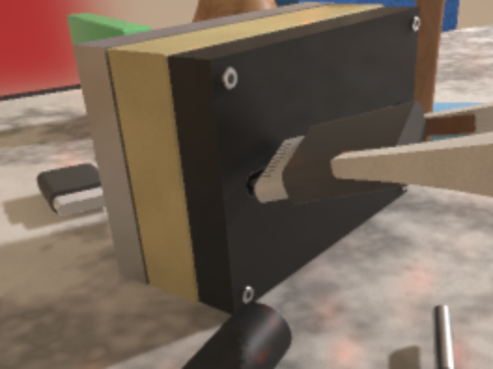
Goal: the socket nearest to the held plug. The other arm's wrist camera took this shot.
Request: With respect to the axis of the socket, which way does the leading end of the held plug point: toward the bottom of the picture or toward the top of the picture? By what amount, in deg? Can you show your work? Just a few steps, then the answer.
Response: Leading end at [274, 170]
30 mm back along its center line: [369, 150]
If it were straight, that would be at [365, 189]
The difference has a component of 39.2 px toward the top of the picture
At about 3.88 px/mm, that's 39.2 / 3.88 = 10.1 mm
Its back end leans asin(10.1 / 30) = 20° that way, so its leading end points toward the bottom of the picture
Final answer: 20° down

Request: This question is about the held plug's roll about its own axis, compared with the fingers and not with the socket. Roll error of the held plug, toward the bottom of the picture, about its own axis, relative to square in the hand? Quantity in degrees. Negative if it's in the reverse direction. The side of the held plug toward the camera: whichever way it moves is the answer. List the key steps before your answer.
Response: Across its leading end, its midline runs from [269, 161] to [278, 178]
Square in the fingers, that would run from [271, 160] to [277, 179]
So it's rolled about 18° toward the bottom of the picture
Final answer: 18

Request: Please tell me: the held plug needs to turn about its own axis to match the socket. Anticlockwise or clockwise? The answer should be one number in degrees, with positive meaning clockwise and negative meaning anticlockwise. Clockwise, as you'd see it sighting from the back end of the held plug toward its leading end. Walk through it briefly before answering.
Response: Across its leading end, its midline runs from [269, 161] to [278, 178]
Matched to the socket, that would run from [271, 160] to [277, 179]
So it's rolled about 17° anticlockwise
Final answer: 17

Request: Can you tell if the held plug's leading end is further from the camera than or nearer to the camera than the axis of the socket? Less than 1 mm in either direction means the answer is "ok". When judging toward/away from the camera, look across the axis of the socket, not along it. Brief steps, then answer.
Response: Leading end at [274, 170], socket at [275, 173]
Gap along the axis ≈ 5.6 mm
Pushed straight in, it lands at [259, 166]
Its miss has a component of 16.9 px nearer to the camera
Scale that way ≈ 1.96 px/mm
Offset = 16.9 / 1.96 = 8.6 mm
Final answer: Nearer

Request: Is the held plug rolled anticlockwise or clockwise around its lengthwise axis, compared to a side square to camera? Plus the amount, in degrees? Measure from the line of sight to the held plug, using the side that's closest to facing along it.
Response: 28° anticlockwise

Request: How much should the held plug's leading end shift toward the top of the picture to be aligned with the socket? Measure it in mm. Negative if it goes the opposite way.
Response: -0.9

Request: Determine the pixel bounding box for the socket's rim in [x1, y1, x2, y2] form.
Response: [246, 152, 300, 195]

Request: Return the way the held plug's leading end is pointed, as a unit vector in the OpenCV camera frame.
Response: [-0.83, 0.07, 0.55]

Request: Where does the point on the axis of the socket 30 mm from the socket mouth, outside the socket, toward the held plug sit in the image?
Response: [360, 191]

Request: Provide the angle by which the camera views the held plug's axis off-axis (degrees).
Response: 58
